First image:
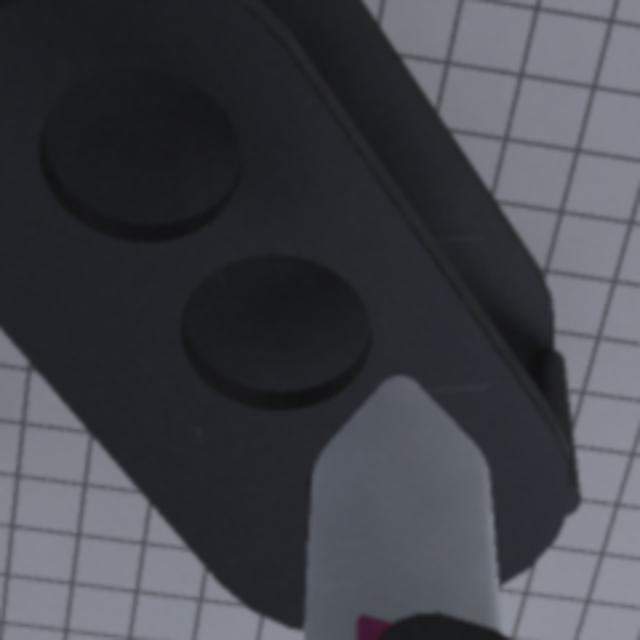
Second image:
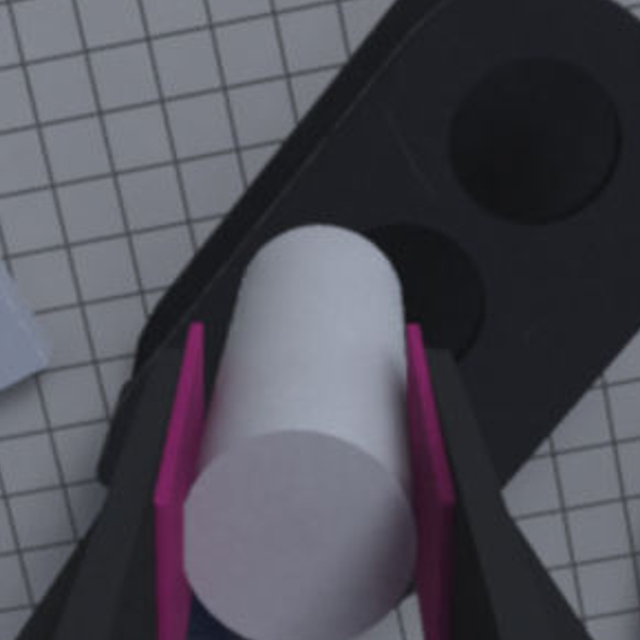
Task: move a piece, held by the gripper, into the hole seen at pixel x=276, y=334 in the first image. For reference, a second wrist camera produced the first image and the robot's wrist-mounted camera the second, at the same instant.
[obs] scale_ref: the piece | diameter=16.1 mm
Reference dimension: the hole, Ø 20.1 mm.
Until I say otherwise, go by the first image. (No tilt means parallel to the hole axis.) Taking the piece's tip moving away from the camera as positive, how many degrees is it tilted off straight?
2°

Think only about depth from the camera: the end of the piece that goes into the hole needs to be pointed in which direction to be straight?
Toward the camera

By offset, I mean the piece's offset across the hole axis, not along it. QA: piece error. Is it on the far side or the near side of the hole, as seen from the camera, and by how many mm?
Near side, 5.7 mm

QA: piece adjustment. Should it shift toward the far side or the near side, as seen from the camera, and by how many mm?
Far side, 5.7 mm

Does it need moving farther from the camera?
Yes.

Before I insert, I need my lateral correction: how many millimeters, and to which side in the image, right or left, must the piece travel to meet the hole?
12.6 mm, left
